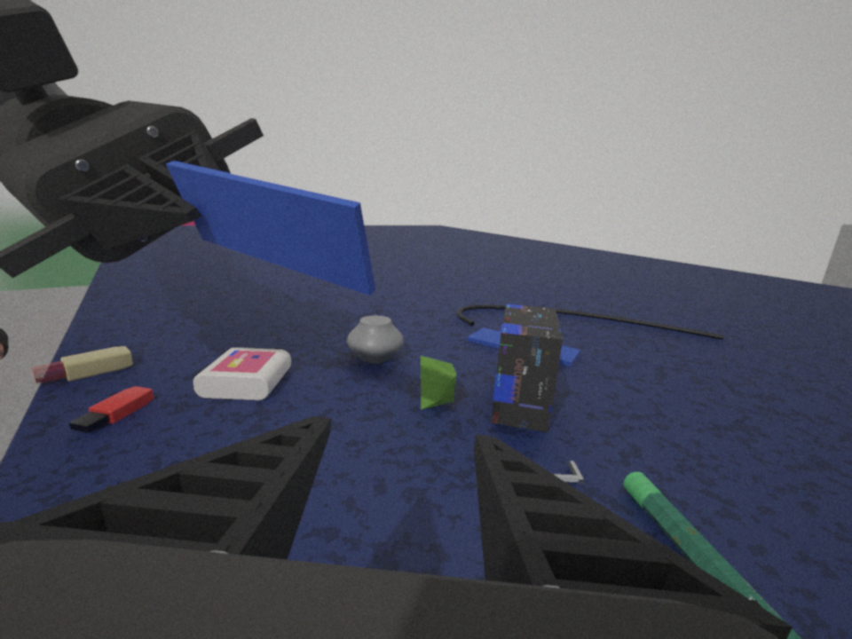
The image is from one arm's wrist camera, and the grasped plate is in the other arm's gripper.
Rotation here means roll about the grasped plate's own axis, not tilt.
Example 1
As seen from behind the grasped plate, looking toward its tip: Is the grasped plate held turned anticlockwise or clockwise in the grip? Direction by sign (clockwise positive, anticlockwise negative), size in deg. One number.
-8.7
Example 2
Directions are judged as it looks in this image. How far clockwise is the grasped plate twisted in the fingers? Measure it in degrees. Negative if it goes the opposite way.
8.7
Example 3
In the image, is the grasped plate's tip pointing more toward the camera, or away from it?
Toward
